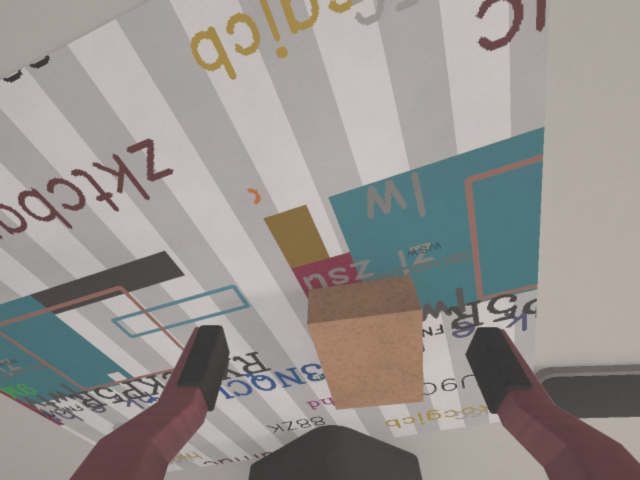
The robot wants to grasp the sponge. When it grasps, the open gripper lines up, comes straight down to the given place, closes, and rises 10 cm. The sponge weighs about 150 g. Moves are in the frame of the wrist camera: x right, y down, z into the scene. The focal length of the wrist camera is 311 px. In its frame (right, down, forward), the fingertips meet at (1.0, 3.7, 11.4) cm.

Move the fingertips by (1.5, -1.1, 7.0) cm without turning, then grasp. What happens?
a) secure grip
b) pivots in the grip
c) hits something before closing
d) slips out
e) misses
d

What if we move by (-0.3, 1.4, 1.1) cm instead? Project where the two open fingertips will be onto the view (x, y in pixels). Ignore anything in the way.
(226, 365) and (448, 367)

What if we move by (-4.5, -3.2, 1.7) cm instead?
(132, 249) and (343, 250)

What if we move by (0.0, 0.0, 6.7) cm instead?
(261, 302) and (414, 303)
